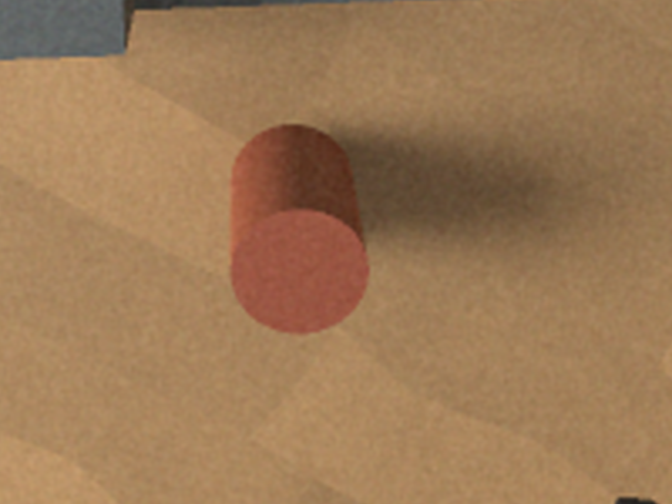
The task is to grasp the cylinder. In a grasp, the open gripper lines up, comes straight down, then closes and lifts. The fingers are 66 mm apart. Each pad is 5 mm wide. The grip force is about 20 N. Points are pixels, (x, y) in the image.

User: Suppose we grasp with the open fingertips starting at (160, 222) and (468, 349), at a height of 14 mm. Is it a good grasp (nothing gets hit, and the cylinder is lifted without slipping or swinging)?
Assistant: No
